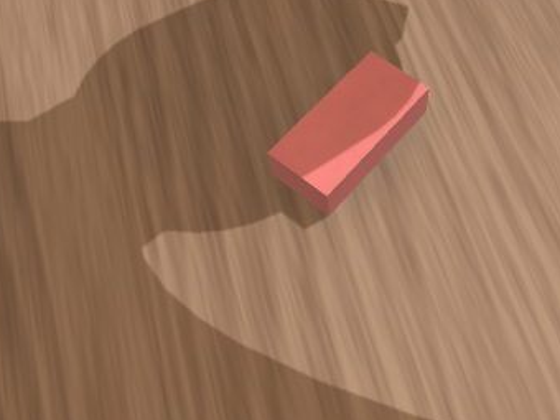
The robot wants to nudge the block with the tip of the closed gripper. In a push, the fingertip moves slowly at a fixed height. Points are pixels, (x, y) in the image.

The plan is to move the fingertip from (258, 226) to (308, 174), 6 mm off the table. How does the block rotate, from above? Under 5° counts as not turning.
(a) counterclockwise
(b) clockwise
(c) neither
c
